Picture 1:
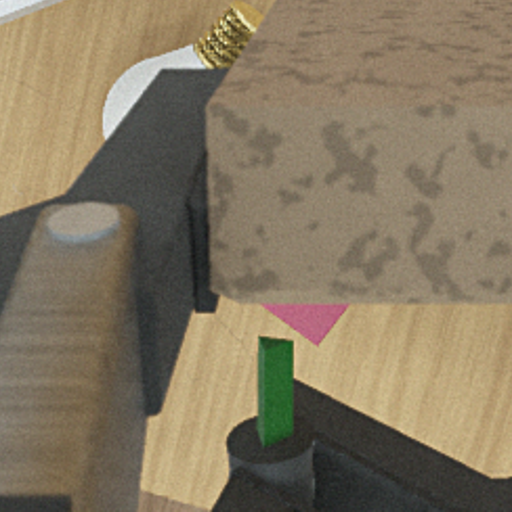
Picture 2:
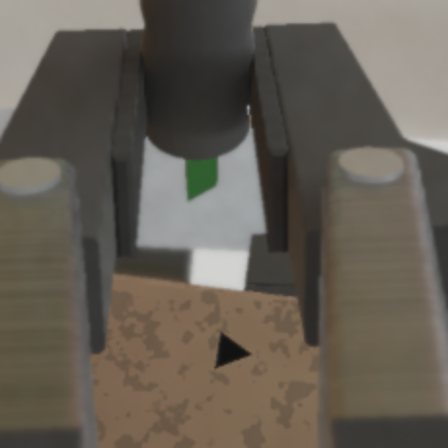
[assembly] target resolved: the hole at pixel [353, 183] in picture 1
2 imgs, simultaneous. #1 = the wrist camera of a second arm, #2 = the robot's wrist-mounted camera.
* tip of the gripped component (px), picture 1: x=271, y=341
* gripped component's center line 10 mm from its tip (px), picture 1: x=271, y=428
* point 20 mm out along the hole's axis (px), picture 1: x=354, y=368
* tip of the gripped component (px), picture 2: x=196, y=187
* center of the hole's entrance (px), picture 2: x=229, y=351
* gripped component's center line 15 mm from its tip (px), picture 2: x=197, y=99
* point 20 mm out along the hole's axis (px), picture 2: x=229, y=259
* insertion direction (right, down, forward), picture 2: [0.01, 0.72, 0.69]
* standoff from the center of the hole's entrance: 19.4 mm
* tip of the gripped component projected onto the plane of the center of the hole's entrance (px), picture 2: x=199, y=279
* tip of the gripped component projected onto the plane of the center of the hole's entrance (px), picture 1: x=268, y=169
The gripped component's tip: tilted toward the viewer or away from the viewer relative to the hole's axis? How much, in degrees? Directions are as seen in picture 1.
1° away
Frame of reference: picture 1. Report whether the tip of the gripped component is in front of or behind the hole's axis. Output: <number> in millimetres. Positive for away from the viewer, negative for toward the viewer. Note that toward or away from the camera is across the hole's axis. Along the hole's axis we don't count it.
+5.7
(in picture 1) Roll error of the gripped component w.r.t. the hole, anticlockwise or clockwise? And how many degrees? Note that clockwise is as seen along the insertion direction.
13° anticlockwise
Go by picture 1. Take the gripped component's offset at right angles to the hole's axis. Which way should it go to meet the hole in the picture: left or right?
Right
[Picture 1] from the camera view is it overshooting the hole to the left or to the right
to the left
